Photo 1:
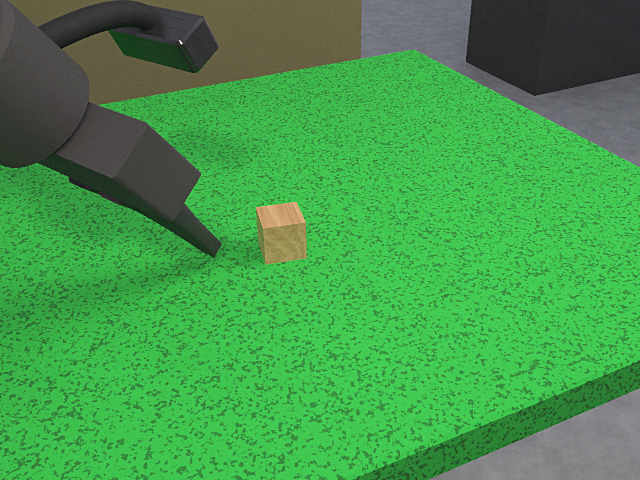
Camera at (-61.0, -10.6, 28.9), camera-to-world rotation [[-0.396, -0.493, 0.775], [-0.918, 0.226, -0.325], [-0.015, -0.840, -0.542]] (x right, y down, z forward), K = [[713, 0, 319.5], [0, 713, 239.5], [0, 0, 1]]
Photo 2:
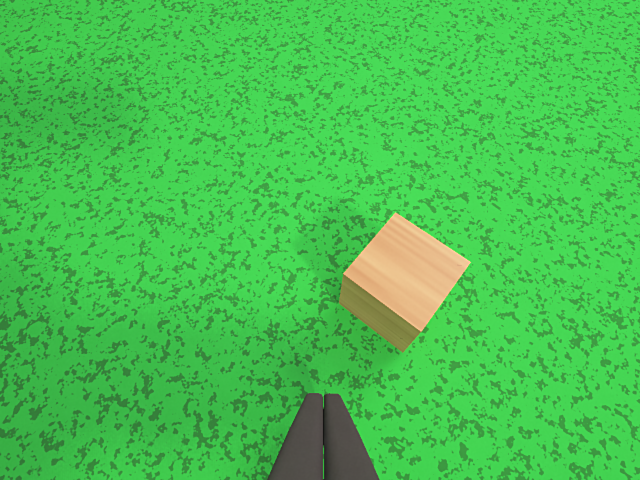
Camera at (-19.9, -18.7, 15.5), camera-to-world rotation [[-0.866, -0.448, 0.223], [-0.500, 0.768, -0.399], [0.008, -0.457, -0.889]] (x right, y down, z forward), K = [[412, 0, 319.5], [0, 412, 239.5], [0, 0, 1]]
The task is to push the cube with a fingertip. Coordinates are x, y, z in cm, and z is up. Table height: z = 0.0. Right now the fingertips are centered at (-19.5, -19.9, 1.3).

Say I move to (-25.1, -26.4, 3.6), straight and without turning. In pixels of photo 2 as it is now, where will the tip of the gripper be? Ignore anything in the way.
(590, 301)

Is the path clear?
Yes

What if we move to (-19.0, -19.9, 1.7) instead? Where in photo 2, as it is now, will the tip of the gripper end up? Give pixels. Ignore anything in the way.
(308, 399)

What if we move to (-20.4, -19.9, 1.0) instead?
(347, 423)

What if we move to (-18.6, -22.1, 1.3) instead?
(331, 335)
